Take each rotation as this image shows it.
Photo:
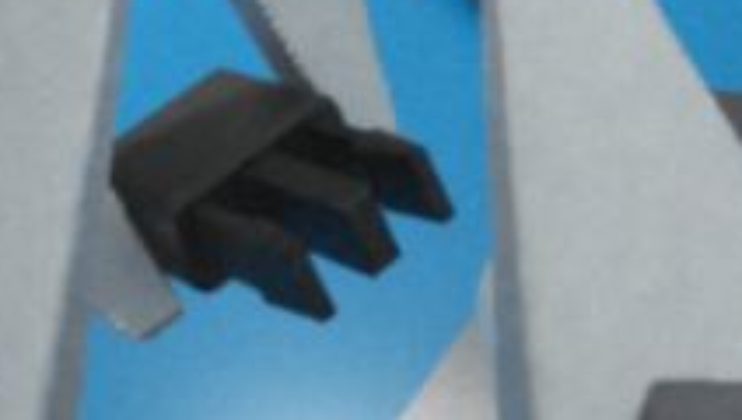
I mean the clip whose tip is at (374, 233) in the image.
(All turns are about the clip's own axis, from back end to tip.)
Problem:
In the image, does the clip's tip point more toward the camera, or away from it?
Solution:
Toward
